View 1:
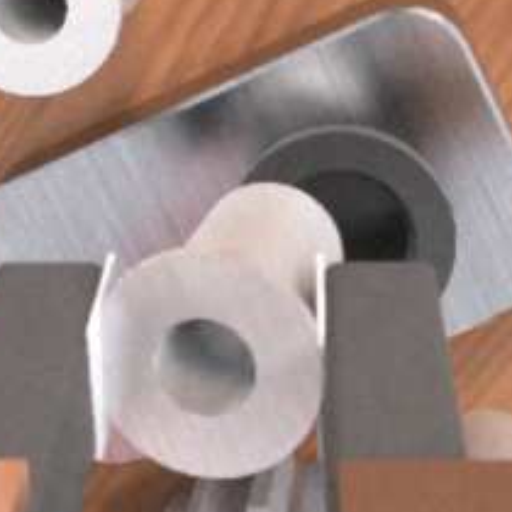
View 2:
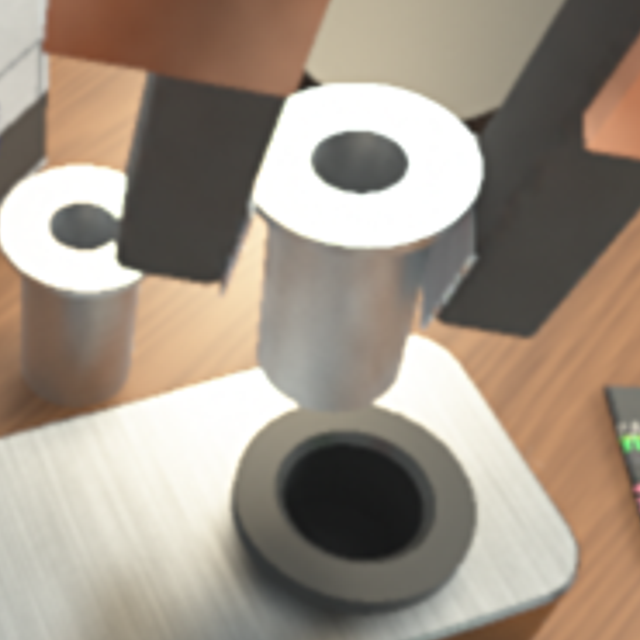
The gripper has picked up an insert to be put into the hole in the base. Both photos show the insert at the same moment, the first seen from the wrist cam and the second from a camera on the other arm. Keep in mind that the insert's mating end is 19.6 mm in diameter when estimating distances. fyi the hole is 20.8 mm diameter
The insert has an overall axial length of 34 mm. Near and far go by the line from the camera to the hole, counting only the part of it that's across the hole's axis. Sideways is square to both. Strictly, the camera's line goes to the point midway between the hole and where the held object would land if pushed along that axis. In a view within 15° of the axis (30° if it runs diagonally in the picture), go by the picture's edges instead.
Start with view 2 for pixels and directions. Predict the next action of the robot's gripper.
Tilt the insert's tail end 5 degrees to the right, pivoting on its tip. Shift the insert 9.7 mm to the right and 4.6 mm nearer to the camera. Then push it straight in.
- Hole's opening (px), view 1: (340, 242)
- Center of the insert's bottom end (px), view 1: (271, 251)
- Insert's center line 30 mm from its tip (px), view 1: (213, 352)
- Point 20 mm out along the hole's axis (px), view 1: (331, 296)
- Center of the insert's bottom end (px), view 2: (329, 355)
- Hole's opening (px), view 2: (355, 495)
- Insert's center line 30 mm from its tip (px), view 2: (355, 185)
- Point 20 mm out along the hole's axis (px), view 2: (388, 411)
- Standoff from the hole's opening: 21.8 mm
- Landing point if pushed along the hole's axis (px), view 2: (299, 450)
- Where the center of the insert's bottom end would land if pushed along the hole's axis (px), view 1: (287, 197)
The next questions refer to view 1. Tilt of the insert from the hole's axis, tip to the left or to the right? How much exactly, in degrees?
Right, 6 degrees
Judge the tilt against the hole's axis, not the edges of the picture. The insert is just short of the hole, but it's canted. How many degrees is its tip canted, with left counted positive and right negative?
-6°
